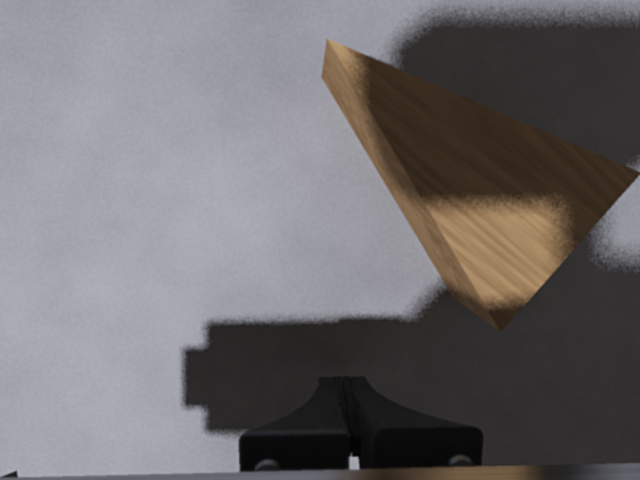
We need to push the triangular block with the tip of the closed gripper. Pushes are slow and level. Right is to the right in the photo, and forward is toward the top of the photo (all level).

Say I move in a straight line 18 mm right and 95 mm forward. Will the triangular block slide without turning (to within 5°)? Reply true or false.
false

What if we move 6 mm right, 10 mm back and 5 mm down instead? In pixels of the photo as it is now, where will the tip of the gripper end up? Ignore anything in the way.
[358, 408]

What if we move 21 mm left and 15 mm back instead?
[269, 434]
